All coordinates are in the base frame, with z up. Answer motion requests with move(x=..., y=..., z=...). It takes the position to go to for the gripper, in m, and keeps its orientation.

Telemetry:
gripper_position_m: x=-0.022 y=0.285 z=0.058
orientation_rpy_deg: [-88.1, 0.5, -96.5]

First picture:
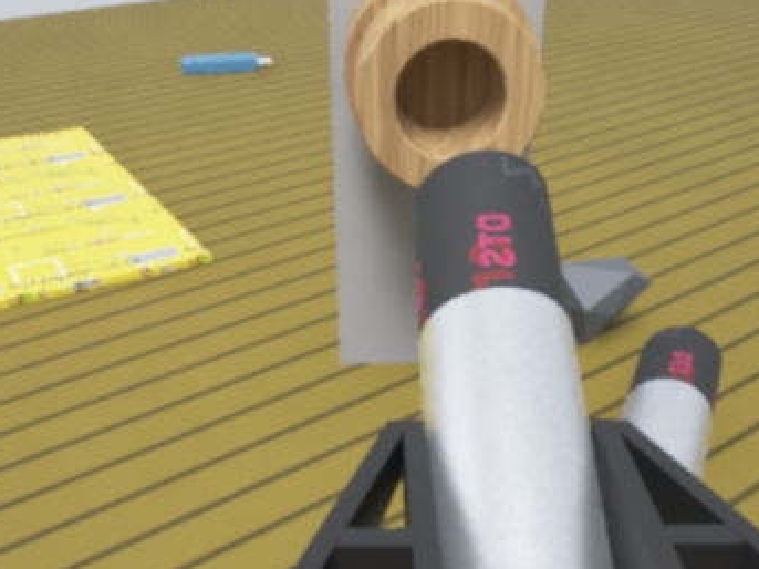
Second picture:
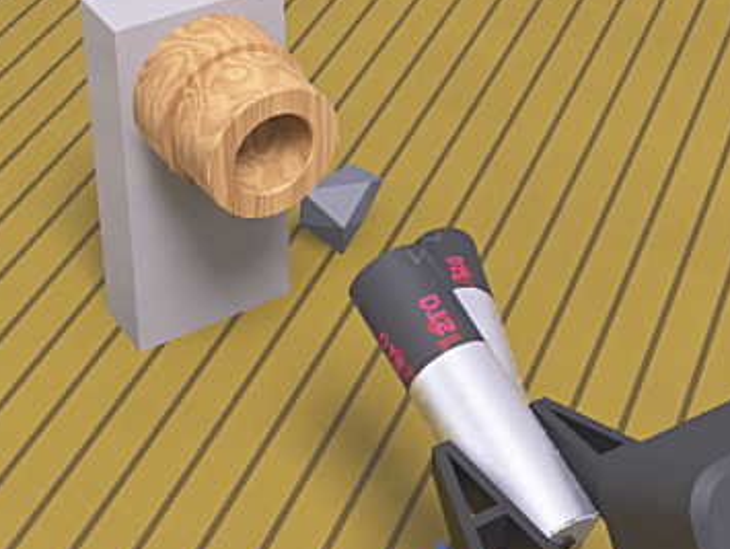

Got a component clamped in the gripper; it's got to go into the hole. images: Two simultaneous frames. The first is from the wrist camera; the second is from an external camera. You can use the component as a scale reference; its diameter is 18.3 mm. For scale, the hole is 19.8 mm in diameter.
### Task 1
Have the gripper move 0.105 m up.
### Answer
move(x=-0.022, y=0.285, z=0.163)
